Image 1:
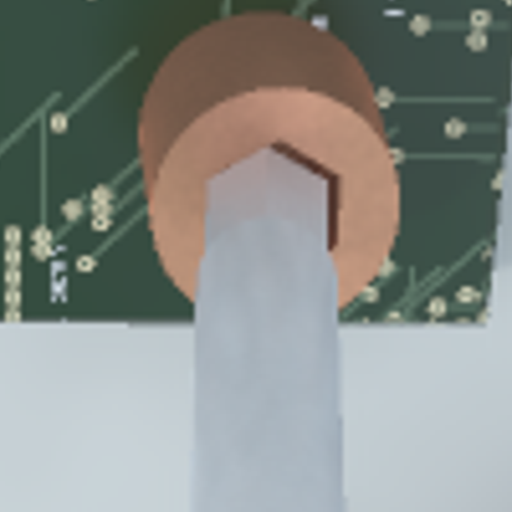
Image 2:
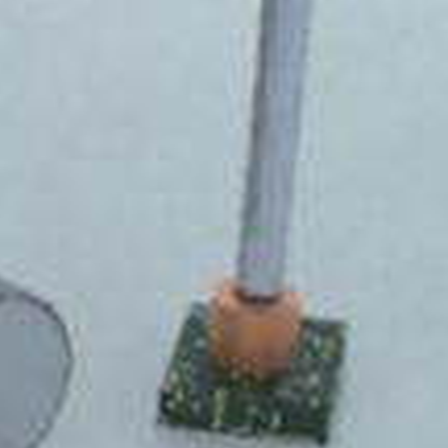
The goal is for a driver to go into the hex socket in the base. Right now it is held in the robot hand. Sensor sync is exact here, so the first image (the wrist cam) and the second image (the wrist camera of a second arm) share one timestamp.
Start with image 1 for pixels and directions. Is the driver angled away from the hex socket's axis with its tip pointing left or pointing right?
right
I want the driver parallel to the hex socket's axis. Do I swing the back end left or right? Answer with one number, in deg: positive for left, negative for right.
-5.3
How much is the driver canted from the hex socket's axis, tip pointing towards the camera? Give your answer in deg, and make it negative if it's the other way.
-1.5
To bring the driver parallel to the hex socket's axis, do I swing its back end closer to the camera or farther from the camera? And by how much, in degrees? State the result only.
1.5 degrees farther
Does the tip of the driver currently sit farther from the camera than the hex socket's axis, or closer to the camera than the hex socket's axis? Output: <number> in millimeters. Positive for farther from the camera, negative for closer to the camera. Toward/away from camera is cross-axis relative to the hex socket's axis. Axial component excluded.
-0.5
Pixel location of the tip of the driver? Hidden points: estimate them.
(266, 210)
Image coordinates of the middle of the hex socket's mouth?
(275, 211)
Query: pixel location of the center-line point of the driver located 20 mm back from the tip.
(266, 366)
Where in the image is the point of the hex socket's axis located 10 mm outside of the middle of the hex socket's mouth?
(292, 287)
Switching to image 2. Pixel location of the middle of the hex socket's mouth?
(256, 294)
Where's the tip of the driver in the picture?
(258, 291)
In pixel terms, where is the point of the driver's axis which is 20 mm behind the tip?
(269, 178)
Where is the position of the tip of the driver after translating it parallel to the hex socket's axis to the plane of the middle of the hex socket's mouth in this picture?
(258, 293)
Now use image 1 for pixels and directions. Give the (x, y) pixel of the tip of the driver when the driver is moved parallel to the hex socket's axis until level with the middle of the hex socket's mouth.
(266, 206)
